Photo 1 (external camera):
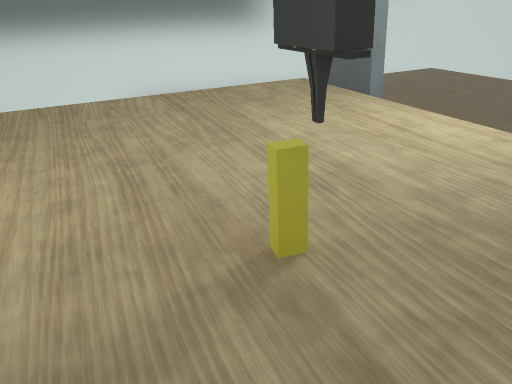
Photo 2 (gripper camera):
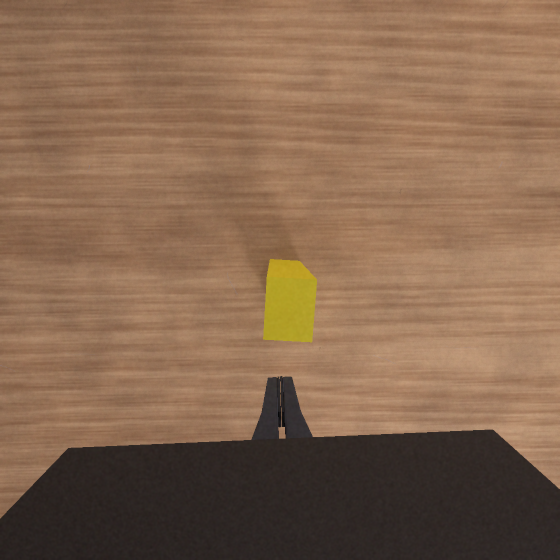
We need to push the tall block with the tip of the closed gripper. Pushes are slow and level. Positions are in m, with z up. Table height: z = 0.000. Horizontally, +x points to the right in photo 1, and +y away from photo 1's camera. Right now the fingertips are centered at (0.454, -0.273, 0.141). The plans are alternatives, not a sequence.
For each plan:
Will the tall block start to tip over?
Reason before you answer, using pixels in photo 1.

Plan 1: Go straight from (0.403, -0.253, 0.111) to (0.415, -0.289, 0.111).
Center of mass: (288, 199)
Path: (267, 146) to (280, 157)
The push is 0.111 m up, and the edge of the base is 0.015 m past the center of mass.
Tipping takes table friction over about 0.1, and most tables have more.
Answer: Yes

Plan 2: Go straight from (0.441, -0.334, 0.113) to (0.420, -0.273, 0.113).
Center of mass: (288, 199)
Path: (312, 169) to (284, 149)
The push is 0.113 m up, and the edge of the base is 0.013 m past the center of mass.
Tipping takes table friction over about 0.1, and most tables have more.
Answer: Yes
